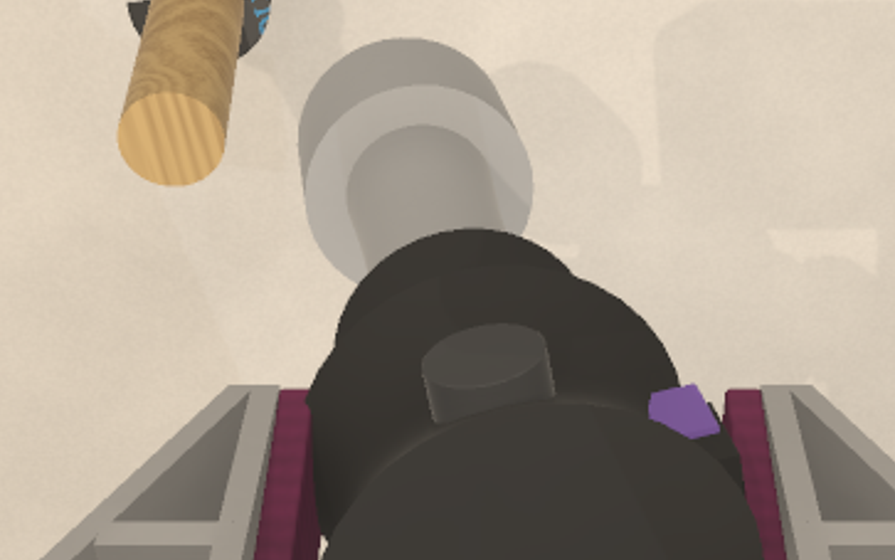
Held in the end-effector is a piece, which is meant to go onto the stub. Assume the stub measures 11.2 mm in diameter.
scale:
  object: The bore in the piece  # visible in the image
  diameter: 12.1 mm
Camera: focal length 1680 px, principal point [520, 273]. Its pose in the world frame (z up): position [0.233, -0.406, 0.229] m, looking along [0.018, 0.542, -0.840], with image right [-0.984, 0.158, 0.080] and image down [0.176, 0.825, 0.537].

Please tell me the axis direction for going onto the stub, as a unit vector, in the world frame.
[0.00, 0.00, -1.00]
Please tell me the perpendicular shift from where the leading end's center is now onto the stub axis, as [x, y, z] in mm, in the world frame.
[24.3, -3.4, 0.0]
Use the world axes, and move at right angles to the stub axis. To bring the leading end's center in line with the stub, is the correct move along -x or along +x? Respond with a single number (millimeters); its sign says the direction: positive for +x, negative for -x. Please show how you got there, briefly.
Move right ≈ -24.2 mm, along [-0.96, 0.30, 0.00]
Move farther from the camera ≈ 3.9 mm, along [0.30, 0.96, 0.00]
x: -24.2 × -0.96 + 3.9 × 0.3 = 24.4 mm
=> +24.4
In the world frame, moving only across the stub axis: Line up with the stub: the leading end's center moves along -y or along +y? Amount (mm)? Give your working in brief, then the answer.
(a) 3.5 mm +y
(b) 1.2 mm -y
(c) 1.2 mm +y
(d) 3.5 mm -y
Move right ≈ -24.2 mm, along [-0.96, 0.30, 0.00]
Move farther from the camera ≈ 3.9 mm, along [0.30, 0.96, 0.00]
y: -24.2 × 0.3 + 3.9 × 0.96 = -3.5 mm
=> d
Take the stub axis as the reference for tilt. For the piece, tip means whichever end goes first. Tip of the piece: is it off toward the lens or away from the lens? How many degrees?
Away from the lens, 9°
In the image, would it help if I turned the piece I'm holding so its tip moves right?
Yes
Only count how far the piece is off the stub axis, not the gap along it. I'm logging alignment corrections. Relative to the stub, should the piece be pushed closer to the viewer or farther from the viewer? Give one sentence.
It should be pushed farther from the viewer.
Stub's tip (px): [171, 140]
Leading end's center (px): [403, 139]
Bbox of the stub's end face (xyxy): [117, 92, 224, 186]
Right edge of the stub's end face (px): [224, 145]
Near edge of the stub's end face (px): [172, 92]
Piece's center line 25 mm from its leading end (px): [431, 231]
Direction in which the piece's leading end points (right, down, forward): [-0.16, -0.41, 0.90]
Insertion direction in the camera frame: [-0.08, -0.54, 0.84]
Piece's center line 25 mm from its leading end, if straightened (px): [409, 265]
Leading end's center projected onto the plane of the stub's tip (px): [403, 127]
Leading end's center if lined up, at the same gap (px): [168, 152]
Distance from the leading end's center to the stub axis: 24.5 mm
